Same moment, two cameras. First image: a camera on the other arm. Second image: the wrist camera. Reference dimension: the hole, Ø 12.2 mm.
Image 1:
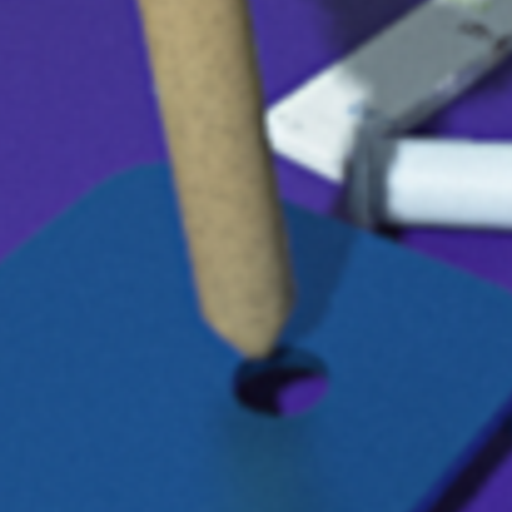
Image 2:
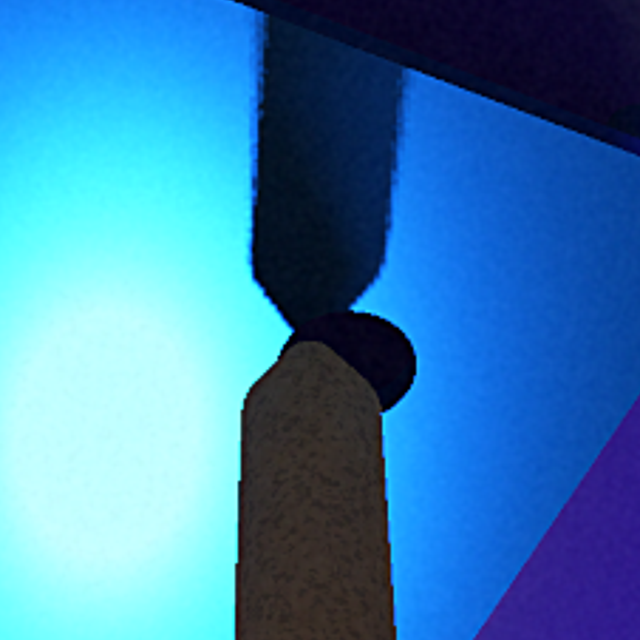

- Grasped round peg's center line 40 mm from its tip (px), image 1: [206, 67]
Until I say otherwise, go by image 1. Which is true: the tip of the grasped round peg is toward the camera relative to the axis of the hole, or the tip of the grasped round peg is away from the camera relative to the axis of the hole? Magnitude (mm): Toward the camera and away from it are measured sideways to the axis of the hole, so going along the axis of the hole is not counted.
Away, 3.8 mm
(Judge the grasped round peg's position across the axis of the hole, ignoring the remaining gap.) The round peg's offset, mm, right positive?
-2.3 mm
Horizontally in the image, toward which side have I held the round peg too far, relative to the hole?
The left.
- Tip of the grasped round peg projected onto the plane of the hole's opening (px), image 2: [308, 341]
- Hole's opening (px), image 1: [280, 380]
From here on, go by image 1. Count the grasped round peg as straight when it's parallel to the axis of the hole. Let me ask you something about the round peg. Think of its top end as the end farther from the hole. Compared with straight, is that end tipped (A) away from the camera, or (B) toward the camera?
A
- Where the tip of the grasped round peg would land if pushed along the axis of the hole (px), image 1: [259, 361]
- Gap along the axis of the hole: 2.9 mm
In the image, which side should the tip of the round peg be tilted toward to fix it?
Left
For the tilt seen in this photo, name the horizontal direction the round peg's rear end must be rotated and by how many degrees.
Right, 3°
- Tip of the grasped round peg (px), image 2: [310, 362]
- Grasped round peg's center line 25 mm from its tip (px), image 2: [313, 577]
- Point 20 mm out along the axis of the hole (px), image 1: [266, 254]
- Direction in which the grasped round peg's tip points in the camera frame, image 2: [0.04, -0.45, 0.89]
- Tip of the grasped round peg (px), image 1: [256, 343]
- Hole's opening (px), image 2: [346, 367]
